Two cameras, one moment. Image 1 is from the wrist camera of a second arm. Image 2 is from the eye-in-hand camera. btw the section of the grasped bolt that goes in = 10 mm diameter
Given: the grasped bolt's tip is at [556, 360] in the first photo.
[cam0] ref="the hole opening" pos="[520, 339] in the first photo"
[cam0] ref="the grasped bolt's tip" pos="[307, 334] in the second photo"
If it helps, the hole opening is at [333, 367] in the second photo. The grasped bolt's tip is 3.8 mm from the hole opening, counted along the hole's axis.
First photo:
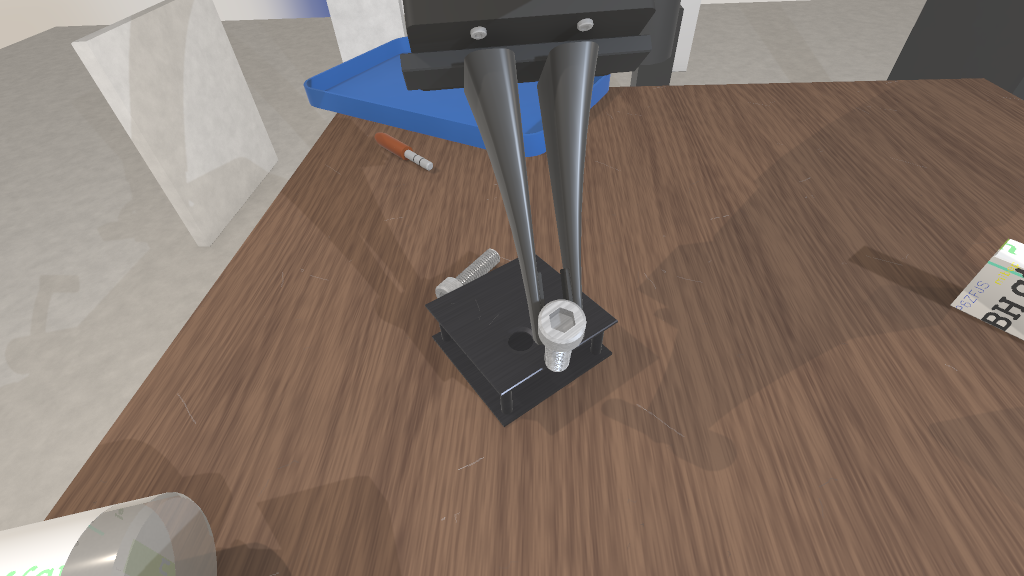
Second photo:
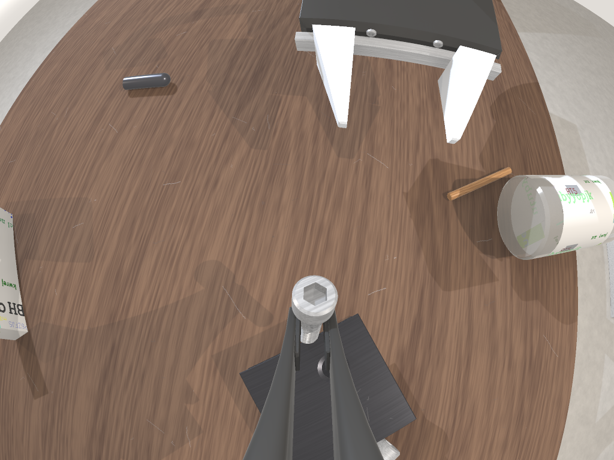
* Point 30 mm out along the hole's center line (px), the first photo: [519, 289]
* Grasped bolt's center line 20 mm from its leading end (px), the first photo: [559, 343]
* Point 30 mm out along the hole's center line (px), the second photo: [340, 376]
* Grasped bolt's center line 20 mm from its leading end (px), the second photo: [310, 317]
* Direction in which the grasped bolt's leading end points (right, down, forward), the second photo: [-0.06, 0.62, 0.78]
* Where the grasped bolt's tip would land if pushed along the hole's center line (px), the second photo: [307, 334]
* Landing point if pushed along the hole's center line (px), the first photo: [556, 366]

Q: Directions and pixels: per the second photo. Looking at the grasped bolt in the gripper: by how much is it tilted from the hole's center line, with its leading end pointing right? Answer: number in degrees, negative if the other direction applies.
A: -3

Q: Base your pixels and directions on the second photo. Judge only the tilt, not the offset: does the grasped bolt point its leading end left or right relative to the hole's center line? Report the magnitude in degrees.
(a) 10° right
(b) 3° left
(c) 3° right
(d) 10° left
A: b

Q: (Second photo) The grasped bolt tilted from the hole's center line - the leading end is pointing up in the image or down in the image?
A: Down

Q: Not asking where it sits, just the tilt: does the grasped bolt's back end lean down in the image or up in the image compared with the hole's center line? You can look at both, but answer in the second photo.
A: Up

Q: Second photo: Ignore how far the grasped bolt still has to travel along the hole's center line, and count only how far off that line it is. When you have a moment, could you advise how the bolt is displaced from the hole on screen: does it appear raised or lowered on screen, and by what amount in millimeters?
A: Raised, 16 mm

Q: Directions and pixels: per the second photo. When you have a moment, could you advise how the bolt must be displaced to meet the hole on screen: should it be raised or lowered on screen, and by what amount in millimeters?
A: Lowered, 16 mm

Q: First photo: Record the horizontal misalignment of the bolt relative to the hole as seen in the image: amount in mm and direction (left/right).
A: 15 mm right

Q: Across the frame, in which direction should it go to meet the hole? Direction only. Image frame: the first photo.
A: left

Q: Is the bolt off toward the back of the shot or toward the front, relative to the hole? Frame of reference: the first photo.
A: Toward the front

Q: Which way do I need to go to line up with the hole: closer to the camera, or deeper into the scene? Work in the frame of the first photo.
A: Deeper into the scene.
